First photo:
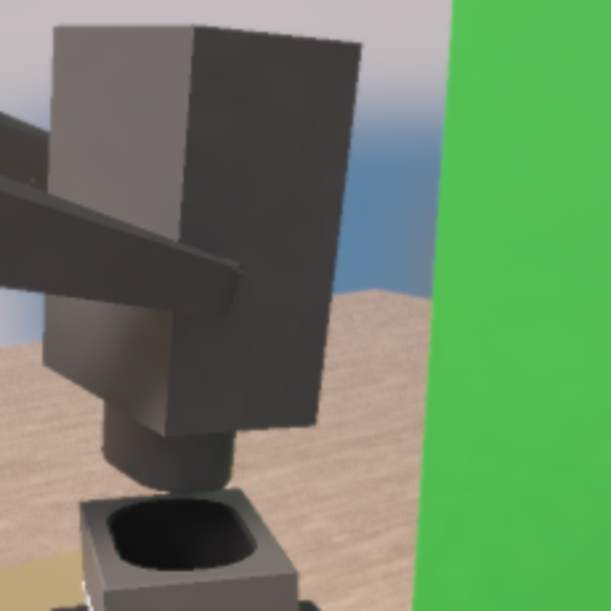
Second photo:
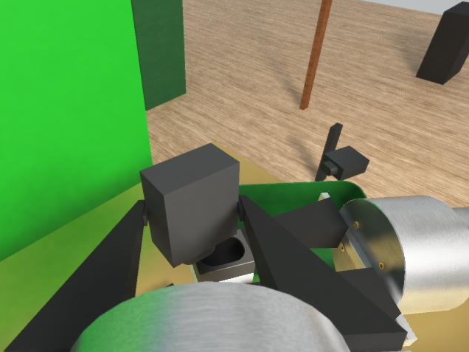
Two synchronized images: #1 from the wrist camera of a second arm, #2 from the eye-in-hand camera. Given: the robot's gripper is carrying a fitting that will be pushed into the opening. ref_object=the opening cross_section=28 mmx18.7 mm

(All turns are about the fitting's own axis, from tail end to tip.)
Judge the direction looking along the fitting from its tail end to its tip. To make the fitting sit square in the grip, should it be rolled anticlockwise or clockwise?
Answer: clockwise

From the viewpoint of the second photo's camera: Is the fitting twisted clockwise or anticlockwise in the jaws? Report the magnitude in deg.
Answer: anticlockwise, 31°

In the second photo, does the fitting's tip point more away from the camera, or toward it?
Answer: away
